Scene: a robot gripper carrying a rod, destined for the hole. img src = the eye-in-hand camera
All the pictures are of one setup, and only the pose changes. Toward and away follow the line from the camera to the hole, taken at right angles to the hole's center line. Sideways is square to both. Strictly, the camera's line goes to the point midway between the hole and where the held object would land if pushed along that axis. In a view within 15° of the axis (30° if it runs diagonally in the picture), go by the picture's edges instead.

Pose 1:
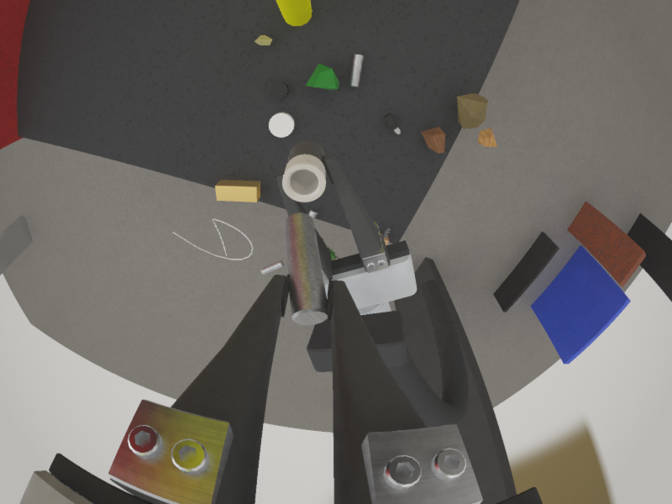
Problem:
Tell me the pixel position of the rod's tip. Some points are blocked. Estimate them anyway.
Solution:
(299, 222)

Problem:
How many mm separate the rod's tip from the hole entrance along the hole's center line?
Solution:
29.7 mm

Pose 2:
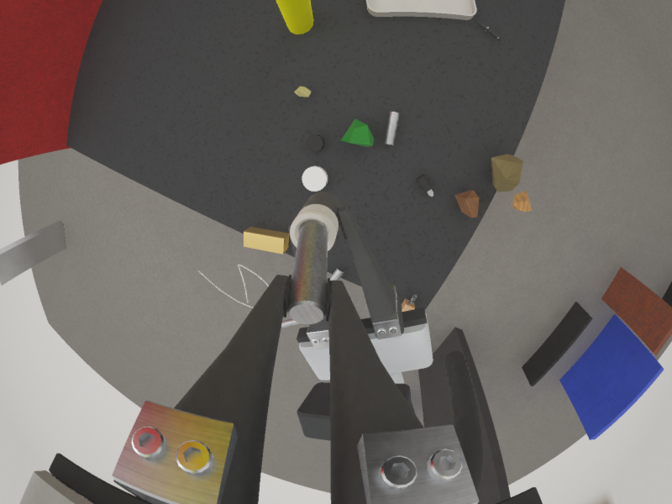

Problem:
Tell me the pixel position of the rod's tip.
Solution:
(313, 233)

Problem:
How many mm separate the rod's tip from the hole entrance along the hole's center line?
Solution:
4.1 mm

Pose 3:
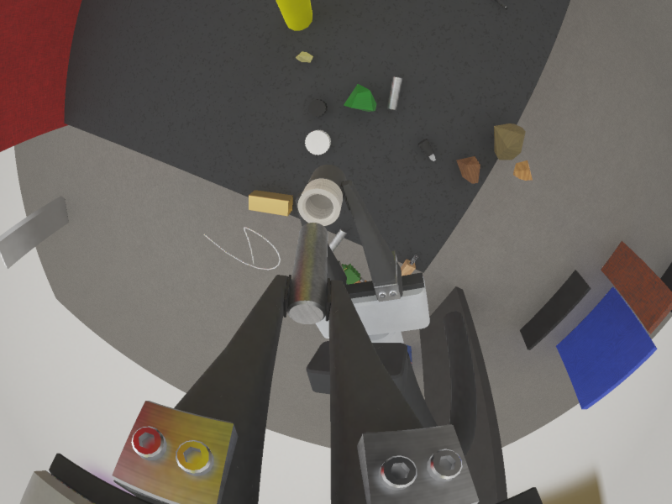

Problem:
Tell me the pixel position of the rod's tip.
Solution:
(313, 233)

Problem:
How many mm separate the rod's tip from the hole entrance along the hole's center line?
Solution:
22.7 mm

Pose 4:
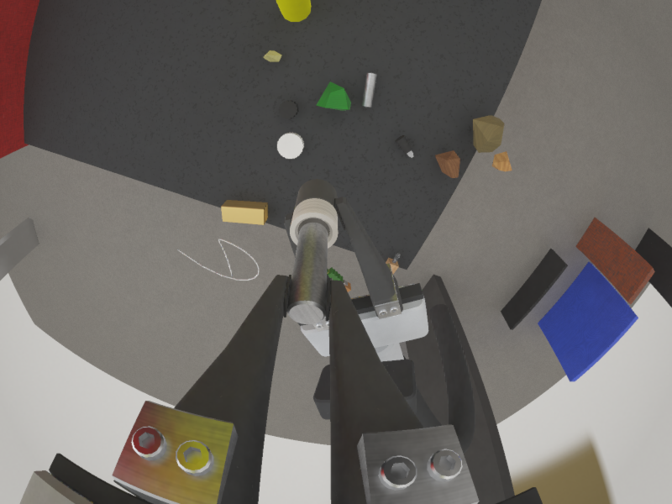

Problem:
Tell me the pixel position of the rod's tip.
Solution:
(313, 233)

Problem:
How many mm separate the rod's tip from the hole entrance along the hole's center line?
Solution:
0.2 mm

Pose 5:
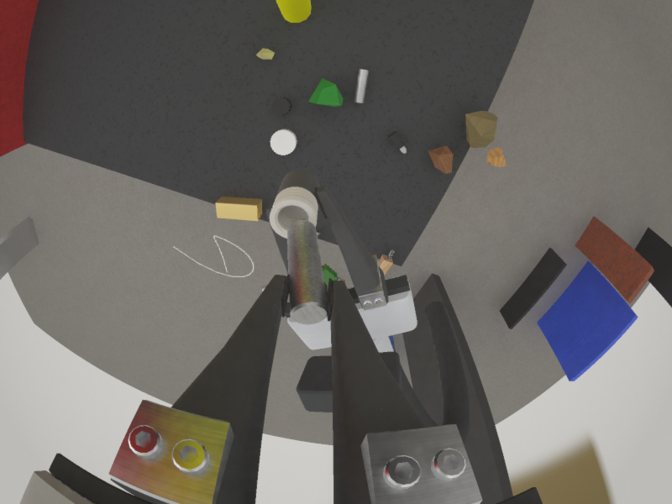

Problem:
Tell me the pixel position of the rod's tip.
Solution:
(301, 230)

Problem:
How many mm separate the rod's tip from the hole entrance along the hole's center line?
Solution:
5.2 mm

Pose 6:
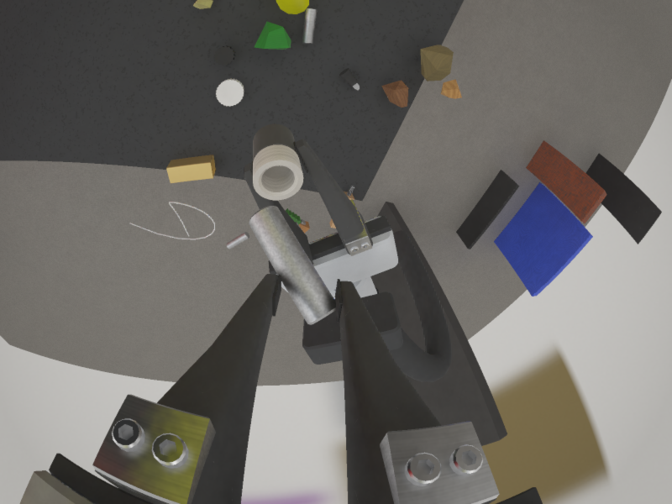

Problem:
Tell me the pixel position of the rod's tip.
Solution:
(262, 214)

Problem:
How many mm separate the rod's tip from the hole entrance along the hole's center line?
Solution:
20.0 mm

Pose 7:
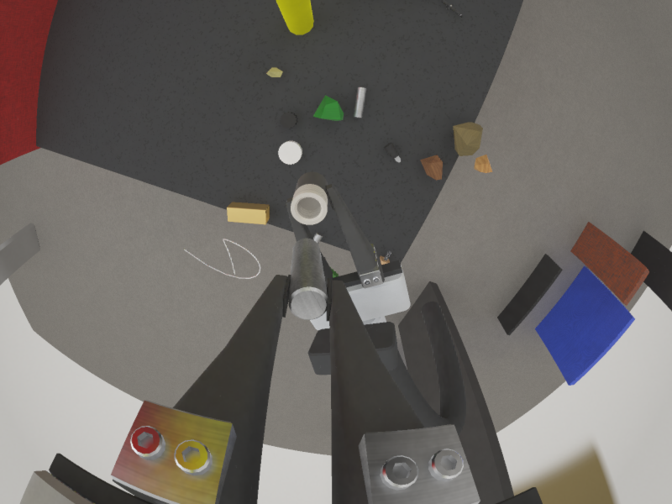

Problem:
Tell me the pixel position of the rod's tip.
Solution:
(306, 250)

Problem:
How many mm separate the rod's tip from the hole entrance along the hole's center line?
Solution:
47.4 mm

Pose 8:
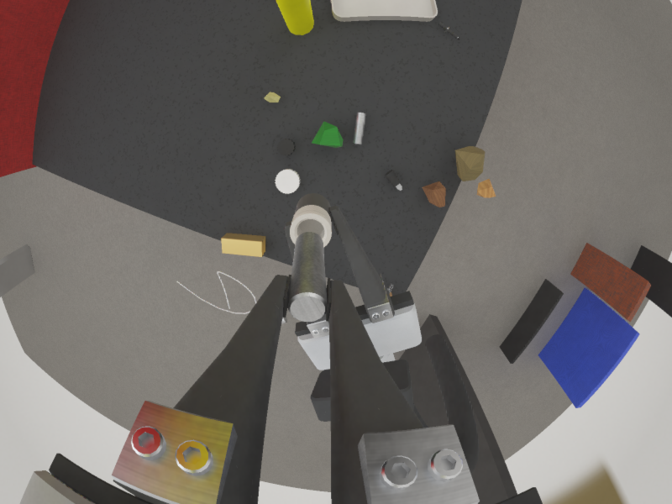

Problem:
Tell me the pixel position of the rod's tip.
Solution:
(309, 243)

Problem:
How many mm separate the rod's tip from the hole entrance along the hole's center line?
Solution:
18.6 mm
